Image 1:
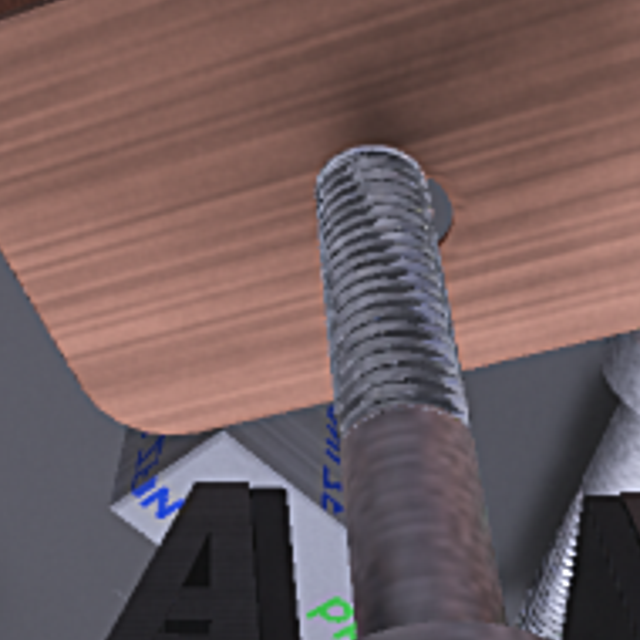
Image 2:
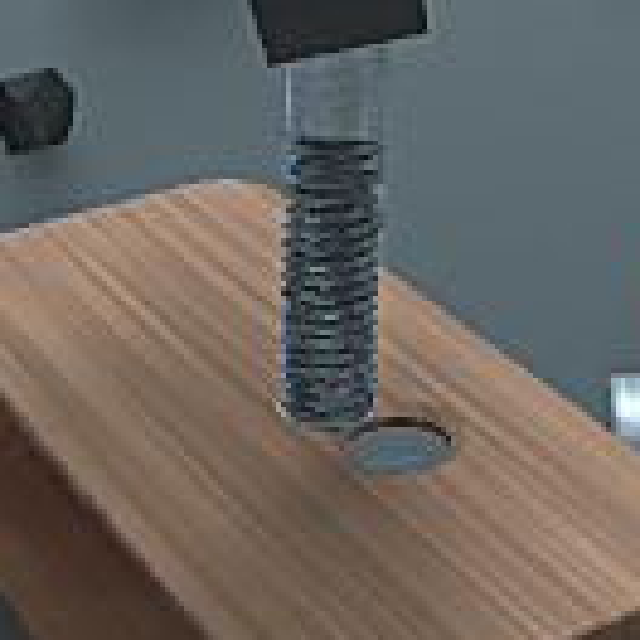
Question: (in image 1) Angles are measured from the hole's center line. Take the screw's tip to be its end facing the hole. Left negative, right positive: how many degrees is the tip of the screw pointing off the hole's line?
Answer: -6°

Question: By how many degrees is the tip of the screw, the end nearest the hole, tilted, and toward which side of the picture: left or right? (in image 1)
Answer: 6° to the left

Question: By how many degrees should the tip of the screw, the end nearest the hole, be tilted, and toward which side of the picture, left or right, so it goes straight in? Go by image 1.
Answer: 6° to the right

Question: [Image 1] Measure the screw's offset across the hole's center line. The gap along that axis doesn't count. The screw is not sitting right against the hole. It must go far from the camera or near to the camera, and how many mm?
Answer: Far from the camera, by 8 mm.

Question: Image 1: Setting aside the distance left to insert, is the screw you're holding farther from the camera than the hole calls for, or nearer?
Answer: Nearer

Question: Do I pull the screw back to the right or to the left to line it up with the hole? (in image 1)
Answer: right

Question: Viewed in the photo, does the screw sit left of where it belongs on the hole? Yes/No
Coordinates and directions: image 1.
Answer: Yes

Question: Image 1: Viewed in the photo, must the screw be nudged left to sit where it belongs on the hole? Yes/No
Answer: No

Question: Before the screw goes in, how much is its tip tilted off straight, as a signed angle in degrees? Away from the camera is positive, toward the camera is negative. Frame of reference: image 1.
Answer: -5°
